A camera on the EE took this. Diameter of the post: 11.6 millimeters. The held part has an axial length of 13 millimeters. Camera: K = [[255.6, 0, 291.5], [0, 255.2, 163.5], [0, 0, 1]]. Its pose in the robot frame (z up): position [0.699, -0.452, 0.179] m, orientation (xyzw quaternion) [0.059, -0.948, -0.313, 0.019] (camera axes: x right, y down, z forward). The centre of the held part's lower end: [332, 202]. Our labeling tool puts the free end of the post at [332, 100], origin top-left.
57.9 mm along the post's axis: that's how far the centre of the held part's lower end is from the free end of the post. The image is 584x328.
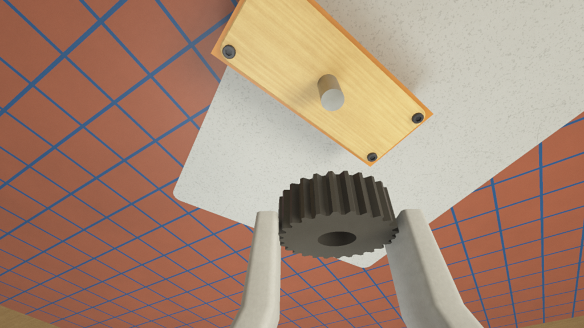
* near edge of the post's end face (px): [330, 89]
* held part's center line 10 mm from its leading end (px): [335, 230]
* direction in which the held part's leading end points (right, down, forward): [-0.01, -0.79, 0.62]
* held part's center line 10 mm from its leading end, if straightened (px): [336, 225]
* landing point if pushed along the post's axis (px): [318, 123]
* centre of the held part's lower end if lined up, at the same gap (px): [356, 173]
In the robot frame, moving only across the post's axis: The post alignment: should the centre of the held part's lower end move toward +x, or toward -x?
-x
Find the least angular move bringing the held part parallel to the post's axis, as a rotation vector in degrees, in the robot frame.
[15, 2, 0]
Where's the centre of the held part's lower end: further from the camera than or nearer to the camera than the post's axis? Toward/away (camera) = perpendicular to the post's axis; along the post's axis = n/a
further
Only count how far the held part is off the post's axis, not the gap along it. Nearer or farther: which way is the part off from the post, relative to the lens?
Farther
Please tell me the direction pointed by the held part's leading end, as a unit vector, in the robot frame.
[0.04, -0.26, -0.96]
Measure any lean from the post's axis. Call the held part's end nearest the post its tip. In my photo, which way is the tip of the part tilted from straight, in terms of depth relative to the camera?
Toward the camera
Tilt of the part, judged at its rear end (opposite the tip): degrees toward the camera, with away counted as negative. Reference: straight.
-15°
